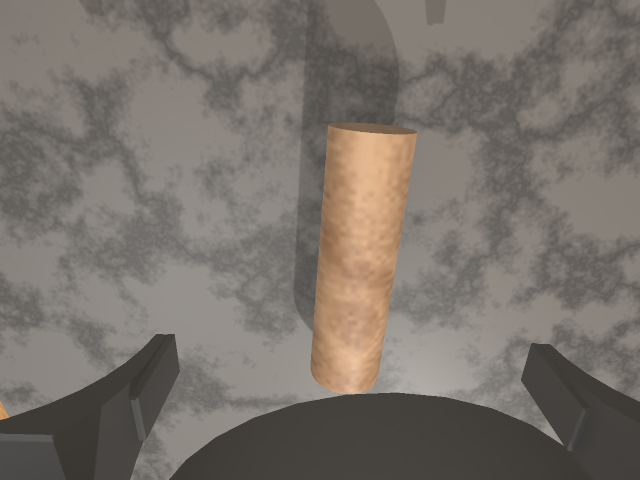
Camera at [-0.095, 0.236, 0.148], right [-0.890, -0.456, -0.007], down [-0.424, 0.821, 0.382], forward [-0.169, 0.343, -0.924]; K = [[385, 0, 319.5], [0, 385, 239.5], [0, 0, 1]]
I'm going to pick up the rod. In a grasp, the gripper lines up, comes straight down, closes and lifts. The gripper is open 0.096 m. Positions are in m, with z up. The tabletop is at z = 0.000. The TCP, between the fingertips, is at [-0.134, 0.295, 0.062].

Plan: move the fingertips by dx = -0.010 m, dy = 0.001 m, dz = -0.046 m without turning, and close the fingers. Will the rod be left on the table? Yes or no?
No

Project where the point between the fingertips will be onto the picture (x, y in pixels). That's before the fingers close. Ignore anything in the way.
[363, 290]

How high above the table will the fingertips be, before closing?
0.015 m
